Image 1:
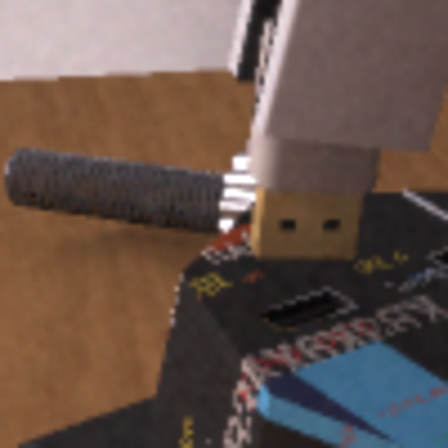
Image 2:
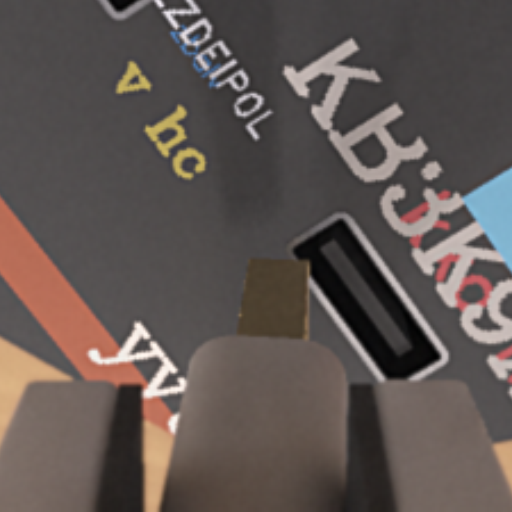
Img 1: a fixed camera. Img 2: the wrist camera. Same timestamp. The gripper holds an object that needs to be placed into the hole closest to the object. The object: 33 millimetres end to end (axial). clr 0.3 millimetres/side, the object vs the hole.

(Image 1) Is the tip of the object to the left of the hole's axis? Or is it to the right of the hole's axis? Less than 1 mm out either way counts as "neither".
Left
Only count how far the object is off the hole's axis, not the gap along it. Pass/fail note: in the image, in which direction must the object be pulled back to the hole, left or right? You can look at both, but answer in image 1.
Right
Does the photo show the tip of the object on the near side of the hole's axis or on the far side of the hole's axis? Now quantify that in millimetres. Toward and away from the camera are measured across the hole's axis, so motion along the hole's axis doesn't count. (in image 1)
Far side, 6.8 mm
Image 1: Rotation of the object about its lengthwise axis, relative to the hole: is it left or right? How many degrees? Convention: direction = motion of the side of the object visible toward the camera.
Left, 34°
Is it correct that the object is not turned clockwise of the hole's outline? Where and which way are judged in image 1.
No
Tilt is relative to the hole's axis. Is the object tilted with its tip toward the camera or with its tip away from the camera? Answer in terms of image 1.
It's tilted 4° with its tip toward the camera.
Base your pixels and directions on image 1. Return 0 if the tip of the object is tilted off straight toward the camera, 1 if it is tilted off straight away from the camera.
0
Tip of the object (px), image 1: (301, 253)
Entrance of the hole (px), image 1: (306, 310)
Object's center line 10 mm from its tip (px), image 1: (310, 188)
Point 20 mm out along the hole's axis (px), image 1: (336, 184)
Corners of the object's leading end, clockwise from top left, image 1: (249, 246), (346, 248), (354, 260), (255, 258)
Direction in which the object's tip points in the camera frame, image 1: [-0.11, 0.93, 0.34]
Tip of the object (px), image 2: (278, 342)
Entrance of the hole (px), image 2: (367, 303)
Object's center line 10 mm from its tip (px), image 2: (268, 437)
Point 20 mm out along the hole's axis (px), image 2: (406, 478)
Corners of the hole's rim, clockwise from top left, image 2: (289, 248), (342, 215), (444, 357), (392, 388)
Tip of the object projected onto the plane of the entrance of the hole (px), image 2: (276, 305)
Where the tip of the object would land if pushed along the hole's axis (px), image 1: (294, 284)
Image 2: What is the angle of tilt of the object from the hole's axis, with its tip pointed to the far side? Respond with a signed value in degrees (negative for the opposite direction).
-3
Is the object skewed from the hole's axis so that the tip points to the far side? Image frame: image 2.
No
